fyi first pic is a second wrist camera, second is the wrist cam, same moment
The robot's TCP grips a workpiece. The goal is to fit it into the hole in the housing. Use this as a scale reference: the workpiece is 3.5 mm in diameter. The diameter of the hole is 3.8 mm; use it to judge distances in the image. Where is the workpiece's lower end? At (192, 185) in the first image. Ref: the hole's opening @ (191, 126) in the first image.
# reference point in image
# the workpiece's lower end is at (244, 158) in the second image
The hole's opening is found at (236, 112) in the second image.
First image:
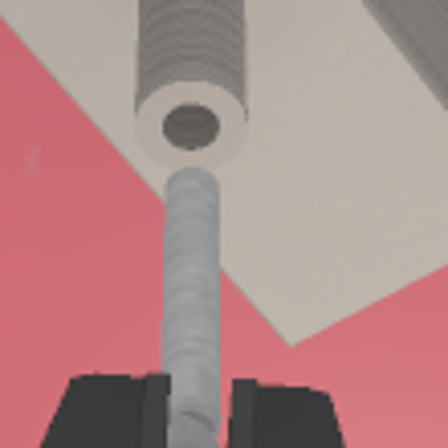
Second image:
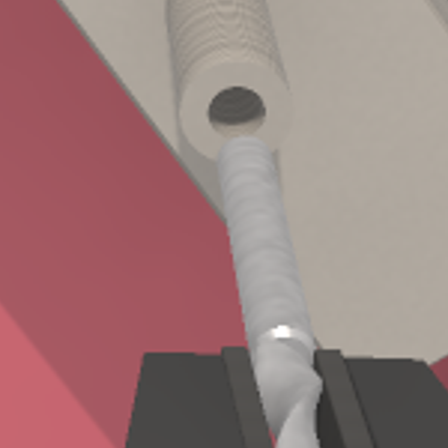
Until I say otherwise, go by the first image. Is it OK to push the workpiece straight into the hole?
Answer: Yes. It's lined up and straight, so slide it straight in.
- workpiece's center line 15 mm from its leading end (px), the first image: (190, 342)
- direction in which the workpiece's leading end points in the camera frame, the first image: [-0.06, -0.52, 0.85]
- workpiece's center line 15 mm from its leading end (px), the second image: (269, 284)
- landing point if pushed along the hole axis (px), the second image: (235, 113)
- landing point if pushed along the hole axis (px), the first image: (192, 126)
